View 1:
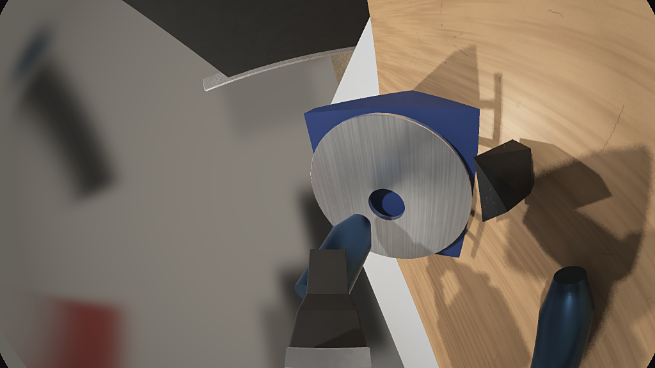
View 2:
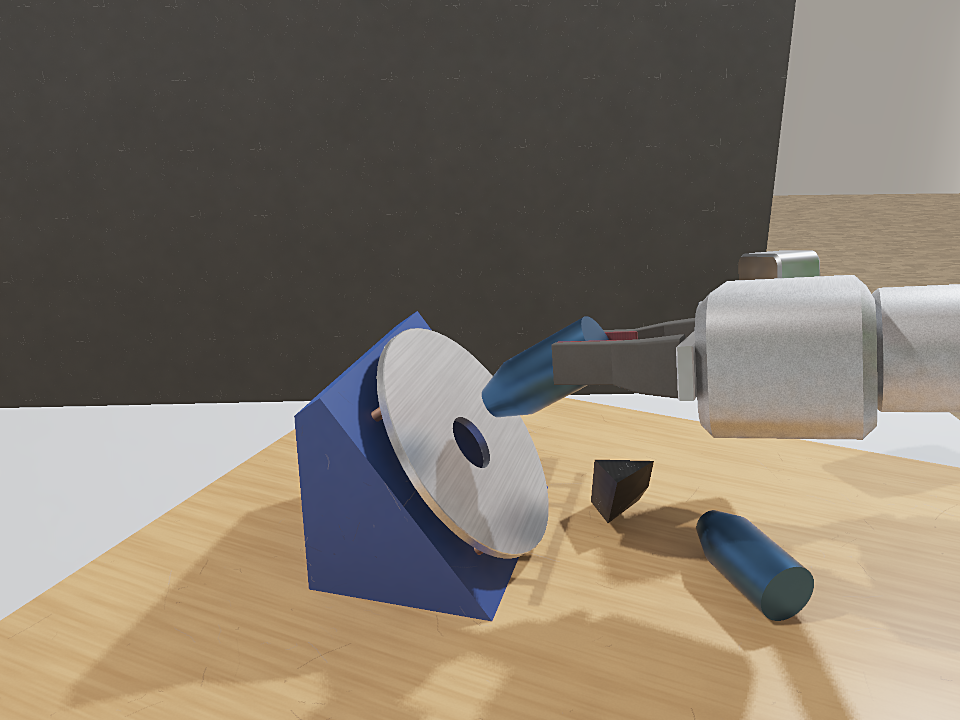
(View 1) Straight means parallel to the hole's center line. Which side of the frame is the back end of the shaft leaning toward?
Right
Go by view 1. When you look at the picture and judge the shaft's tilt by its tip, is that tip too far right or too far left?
The tip is too far left.
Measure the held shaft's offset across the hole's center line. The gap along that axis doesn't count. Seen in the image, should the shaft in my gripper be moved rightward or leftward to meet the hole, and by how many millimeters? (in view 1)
Rightward, 9.5 mm
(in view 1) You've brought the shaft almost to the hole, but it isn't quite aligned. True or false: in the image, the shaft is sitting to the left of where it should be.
True
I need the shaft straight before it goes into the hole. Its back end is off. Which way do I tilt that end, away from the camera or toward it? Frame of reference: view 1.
Toward the camera.
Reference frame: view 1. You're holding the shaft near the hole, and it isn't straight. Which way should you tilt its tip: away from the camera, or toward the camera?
away
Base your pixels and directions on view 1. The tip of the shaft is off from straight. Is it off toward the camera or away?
toward
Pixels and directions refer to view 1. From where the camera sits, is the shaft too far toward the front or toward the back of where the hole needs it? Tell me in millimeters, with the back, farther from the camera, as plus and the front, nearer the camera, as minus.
+5.6 mm
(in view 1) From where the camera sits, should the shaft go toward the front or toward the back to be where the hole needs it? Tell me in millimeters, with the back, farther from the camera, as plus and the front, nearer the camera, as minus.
-5.6 mm
